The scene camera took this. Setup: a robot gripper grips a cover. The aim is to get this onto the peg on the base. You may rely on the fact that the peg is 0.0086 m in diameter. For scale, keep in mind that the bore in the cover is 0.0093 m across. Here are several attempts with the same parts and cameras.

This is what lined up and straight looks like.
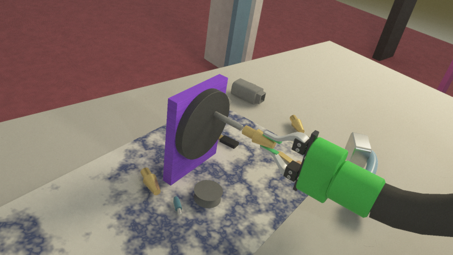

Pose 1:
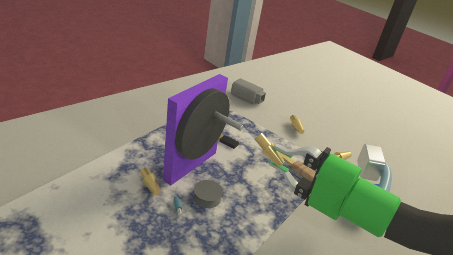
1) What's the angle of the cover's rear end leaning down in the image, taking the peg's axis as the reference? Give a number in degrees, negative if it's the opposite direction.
22.7

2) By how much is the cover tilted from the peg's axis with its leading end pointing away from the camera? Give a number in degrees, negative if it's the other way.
-19.6
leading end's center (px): (258, 135)
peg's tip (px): (241, 128)
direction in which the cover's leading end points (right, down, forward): [-0.63, -0.77, 0.09]

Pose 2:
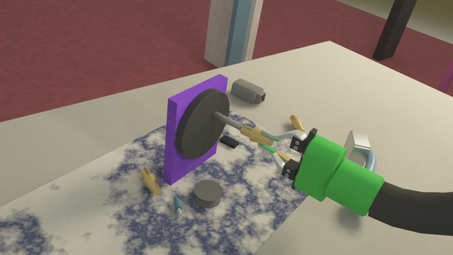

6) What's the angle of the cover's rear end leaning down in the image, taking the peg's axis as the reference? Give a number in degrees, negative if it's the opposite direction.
-3.4

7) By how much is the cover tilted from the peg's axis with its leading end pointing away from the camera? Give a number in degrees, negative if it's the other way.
10.1
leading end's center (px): (243, 129)
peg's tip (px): (241, 128)
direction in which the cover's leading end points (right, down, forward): [-0.74, -0.34, 0.58]

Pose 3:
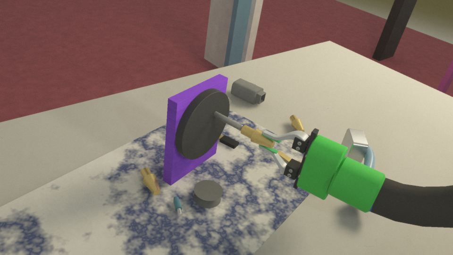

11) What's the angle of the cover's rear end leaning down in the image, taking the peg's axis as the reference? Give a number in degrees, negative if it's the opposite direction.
0.0

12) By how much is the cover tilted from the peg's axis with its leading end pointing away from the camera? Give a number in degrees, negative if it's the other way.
0.0
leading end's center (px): (243, 129)
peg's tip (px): (241, 128)
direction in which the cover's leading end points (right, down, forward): [-0.79, -0.43, 0.43]

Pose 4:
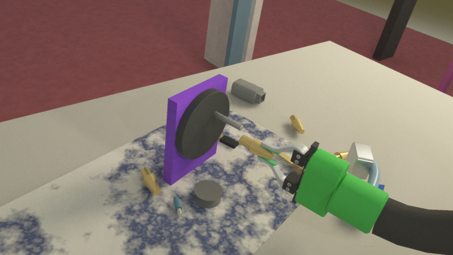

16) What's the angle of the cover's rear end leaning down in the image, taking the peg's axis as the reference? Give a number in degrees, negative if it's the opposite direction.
0.7

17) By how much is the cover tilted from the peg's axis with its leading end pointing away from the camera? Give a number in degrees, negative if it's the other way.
0.2
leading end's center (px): (241, 139)
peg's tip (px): (241, 128)
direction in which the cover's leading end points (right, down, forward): [-0.78, -0.44, 0.44]

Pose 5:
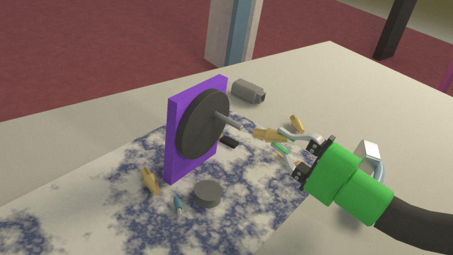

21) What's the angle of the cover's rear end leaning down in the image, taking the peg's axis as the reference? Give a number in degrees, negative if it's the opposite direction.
-17.4

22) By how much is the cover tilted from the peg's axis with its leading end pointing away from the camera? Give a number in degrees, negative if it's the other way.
0.0
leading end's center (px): (254, 132)
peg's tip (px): (241, 128)
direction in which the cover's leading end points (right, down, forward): [-0.90, -0.15, 0.42]

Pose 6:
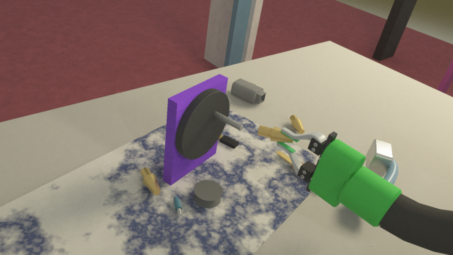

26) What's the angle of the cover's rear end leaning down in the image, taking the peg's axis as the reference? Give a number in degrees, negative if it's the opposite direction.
-12.8

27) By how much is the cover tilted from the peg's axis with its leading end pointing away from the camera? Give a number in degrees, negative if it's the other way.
-10.1
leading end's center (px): (258, 130)
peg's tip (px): (241, 128)
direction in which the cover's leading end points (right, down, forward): [-0.93, -0.25, 0.27]

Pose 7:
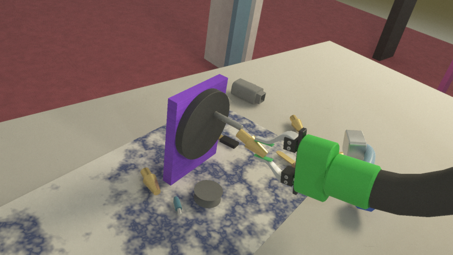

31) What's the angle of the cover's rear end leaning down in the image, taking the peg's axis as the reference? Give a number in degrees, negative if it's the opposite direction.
11.3

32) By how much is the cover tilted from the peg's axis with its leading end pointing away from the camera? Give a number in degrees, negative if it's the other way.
-8.8
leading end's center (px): (238, 132)
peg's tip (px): (241, 128)
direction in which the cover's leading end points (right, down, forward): [-0.73, -0.62, 0.28]
